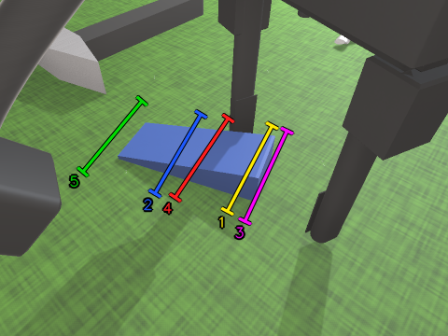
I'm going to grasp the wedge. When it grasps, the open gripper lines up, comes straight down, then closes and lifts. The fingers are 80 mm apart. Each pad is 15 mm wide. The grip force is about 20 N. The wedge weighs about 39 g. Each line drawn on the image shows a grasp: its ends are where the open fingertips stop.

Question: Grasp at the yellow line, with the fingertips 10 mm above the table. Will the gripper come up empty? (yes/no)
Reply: no
